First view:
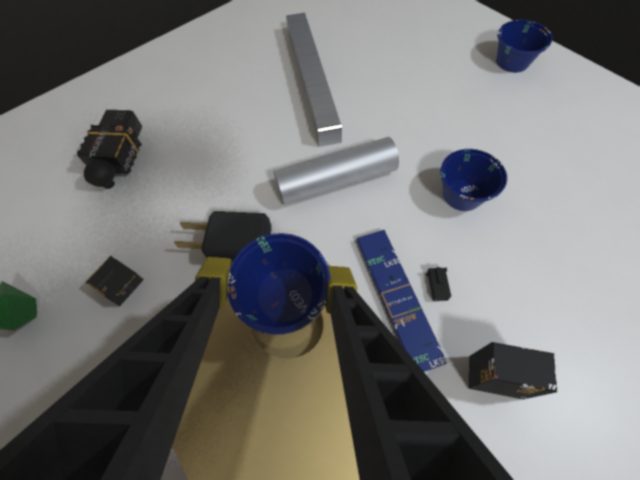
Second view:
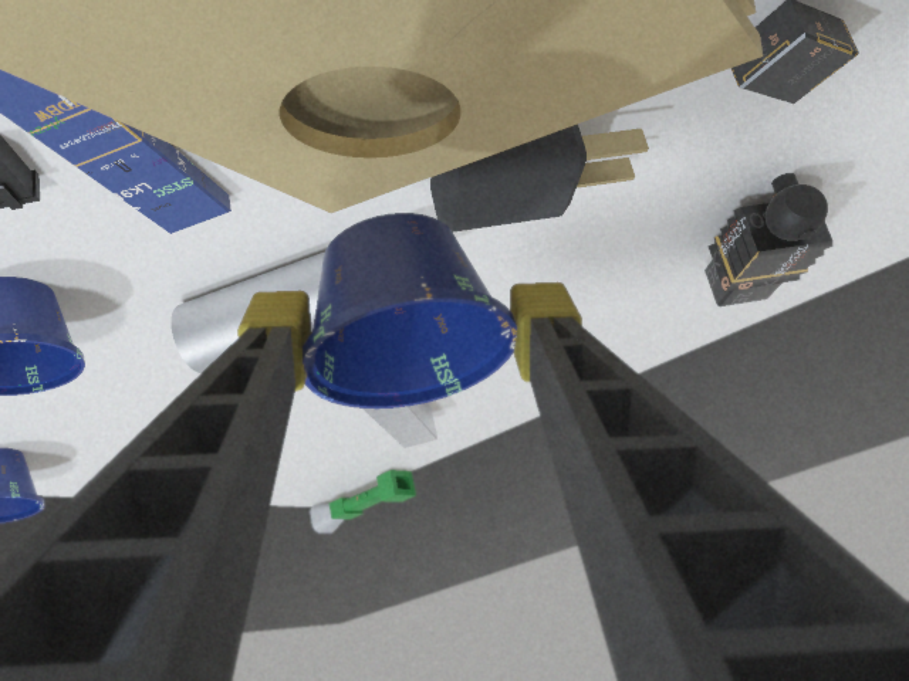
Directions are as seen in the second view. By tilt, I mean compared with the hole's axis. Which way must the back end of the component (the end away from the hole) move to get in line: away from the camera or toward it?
Away from the camera
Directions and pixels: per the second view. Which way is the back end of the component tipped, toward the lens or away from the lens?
Toward the lens
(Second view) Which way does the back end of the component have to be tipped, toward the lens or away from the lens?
Away from the lens
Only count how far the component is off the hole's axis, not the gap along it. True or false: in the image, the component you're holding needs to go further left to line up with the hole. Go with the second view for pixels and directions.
True
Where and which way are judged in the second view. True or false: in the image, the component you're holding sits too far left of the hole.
False
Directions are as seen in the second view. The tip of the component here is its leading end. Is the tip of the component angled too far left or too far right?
Too far left
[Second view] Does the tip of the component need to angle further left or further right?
Further right
